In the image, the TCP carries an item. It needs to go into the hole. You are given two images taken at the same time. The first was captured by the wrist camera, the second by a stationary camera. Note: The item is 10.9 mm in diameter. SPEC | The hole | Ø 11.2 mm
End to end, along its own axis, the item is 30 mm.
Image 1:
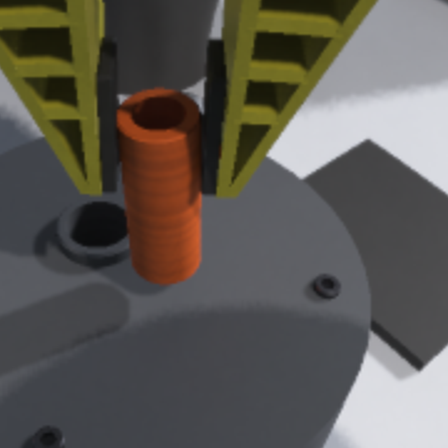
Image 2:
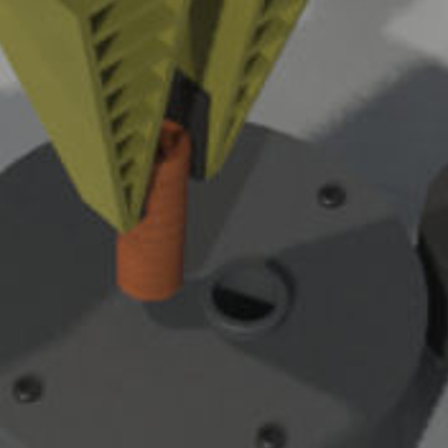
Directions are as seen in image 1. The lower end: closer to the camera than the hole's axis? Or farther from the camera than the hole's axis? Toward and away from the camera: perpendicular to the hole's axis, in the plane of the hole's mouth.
closer
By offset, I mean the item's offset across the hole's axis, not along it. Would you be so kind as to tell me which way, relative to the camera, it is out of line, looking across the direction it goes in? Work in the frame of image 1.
Toward the camera
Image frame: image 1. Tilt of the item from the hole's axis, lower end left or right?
right
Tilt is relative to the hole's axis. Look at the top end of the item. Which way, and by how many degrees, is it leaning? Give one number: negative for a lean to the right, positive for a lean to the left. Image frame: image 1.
+3°
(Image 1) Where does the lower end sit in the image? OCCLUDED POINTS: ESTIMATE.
x=165, y=257
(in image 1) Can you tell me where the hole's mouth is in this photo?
x=98, y=224
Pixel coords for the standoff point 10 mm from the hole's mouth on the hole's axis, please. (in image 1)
x=95, y=181
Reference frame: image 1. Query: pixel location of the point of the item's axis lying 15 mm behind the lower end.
x=162, y=192
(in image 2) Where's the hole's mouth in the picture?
x=245, y=295
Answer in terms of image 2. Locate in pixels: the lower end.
x=150, y=276
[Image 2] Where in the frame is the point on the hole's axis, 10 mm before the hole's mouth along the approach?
x=248, y=255
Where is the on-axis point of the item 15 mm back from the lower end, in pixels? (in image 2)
x=152, y=210
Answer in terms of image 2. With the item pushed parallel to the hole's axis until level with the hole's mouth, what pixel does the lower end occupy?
x=149, y=292
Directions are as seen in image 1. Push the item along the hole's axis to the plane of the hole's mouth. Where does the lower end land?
x=165, y=273
